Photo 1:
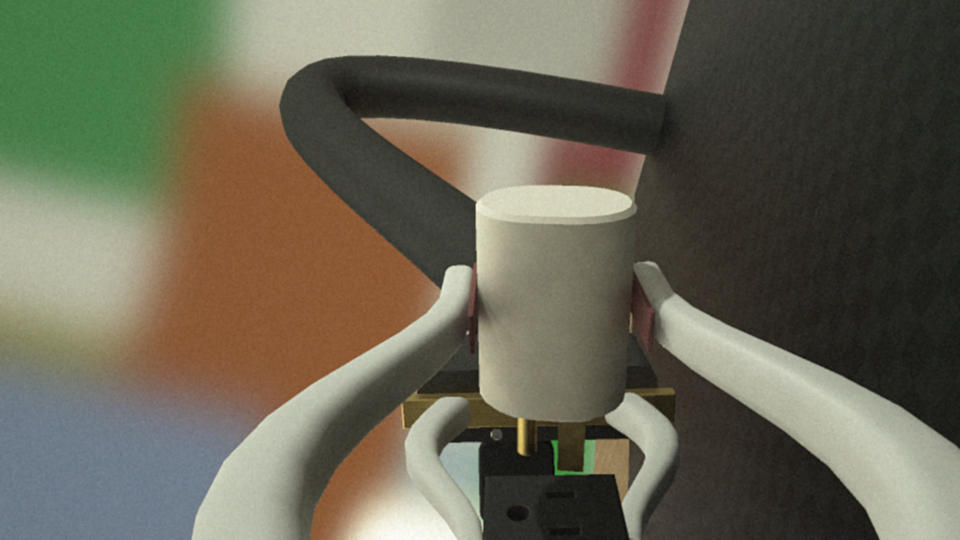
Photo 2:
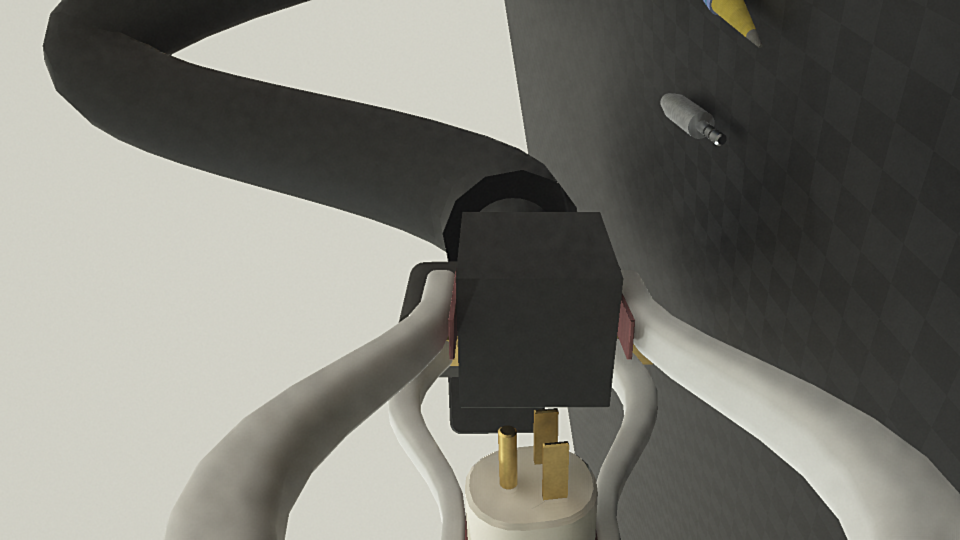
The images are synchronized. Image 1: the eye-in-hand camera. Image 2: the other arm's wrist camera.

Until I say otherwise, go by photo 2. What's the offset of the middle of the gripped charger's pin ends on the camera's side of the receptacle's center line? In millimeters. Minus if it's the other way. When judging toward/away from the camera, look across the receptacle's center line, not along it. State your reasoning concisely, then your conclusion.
Tip at (530, 427), receptacle at (520, 371)
Gap along the axis ≈ 11.7 mm
Pushed straight in, it lands at (532, 390)
Its miss has a component of 18.6 px toward the camera
Scale that way ≈ 2.52 px/mm
Offset = 18.6 / 2.52 = 7.4 mm
=> 7.4
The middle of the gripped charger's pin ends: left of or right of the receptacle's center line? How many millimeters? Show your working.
Tip at (530, 427), receptacle at (520, 371)
Gap along the axis ≈ 11.7 mm
Pushed straight in, it lands at (532, 390)
Its miss has a component of 12.3 px right
Scale that way ≈ 4.07 px/mm
Offset = 12.3 / 4.07 = 3.0 mm
=> Right, 3.0 mm
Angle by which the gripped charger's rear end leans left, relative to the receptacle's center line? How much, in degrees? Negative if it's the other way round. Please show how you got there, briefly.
Tip at (530, 427)
30 mm back along its center line: (530, 514)
If it were straight, that would be at (527, 512)
The difference has a component of 3.1 px right
At about 3.7 px/mm, that's 3.1 / 3.7 = 0.8 mm
Its rear end leans asin(0.8 / 30) = 2° that way, so its tip points left
=> -2
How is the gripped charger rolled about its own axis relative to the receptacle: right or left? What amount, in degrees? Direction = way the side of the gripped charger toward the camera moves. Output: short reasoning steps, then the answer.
Across its tip, its midline runs from (498, 431) to (563, 424)
Matched to the receptacle, that would run from (497, 428) to (563, 427)
So it's rolled about 7° right
=> Right, 7°
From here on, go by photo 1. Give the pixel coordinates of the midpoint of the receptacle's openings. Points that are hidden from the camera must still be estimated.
(542, 511)
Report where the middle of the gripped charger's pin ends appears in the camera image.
(550, 453)
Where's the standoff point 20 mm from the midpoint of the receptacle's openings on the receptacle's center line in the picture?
(541, 444)
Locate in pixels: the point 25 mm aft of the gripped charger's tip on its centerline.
(552, 364)
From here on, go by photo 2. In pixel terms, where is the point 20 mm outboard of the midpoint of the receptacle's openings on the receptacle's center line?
(518, 432)
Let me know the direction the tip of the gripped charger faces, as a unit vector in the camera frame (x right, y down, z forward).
[-0.03, -0.89, -0.46]
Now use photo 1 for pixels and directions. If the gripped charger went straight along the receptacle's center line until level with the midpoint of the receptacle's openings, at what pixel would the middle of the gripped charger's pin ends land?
(550, 490)
